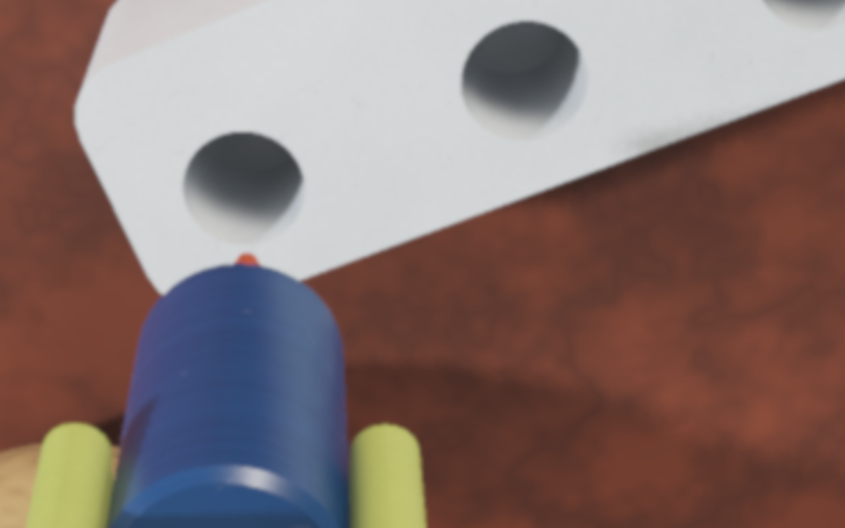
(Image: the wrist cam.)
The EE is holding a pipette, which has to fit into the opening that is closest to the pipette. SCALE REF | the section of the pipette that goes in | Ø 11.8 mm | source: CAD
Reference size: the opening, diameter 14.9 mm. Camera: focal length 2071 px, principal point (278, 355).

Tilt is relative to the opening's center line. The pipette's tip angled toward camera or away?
away
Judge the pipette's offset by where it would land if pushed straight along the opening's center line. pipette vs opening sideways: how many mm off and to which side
1.5 mm, right
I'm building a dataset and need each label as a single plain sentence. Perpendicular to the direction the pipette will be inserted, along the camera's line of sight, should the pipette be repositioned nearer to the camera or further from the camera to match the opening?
It should be repositioned further from the camera.
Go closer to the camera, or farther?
Farther.
